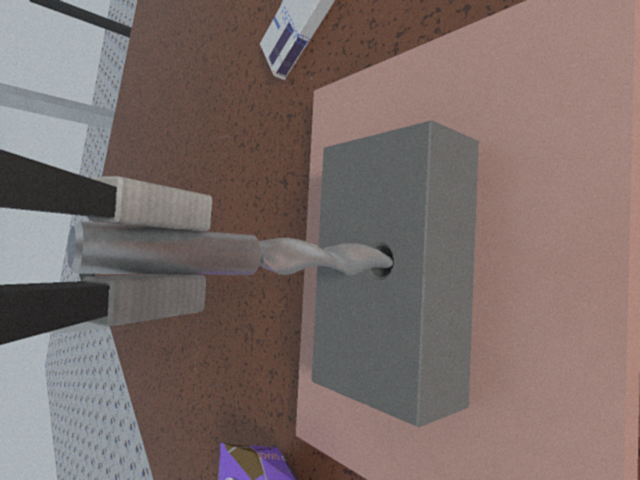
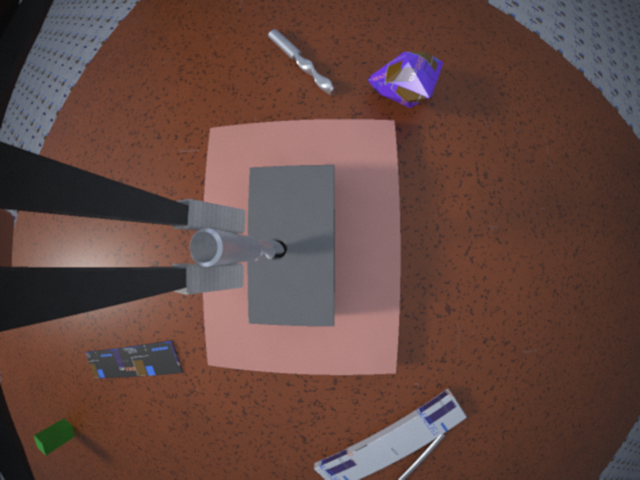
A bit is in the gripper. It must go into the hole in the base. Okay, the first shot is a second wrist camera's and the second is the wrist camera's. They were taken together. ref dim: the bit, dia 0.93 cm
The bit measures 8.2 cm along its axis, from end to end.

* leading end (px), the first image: [381, 260]
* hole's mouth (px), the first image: [378, 261]
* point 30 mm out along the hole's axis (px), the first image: [302, 257]
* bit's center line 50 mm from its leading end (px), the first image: [234, 254]
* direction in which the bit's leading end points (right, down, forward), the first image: [0.76, 0.06, 0.65]
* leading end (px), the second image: [275, 249]
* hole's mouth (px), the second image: [277, 249]
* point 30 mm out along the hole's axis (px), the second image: [262, 248]
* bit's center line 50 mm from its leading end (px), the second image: [245, 248]
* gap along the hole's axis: 0.1 mm
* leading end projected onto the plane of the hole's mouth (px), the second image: [275, 249]
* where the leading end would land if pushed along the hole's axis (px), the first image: [381, 260]
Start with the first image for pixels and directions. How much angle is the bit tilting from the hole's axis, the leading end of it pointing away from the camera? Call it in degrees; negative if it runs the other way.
0
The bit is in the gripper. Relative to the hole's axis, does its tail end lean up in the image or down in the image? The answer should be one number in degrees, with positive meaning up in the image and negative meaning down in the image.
0
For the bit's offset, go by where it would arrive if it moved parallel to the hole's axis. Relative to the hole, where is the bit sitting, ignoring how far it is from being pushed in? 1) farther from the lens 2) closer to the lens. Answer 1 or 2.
2
